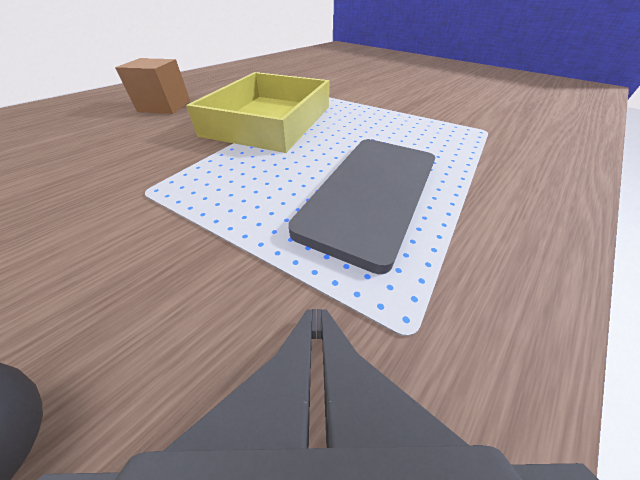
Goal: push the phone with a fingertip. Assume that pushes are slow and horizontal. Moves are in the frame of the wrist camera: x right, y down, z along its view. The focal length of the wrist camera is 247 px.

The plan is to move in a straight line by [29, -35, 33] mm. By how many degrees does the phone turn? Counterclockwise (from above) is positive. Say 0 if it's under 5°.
0
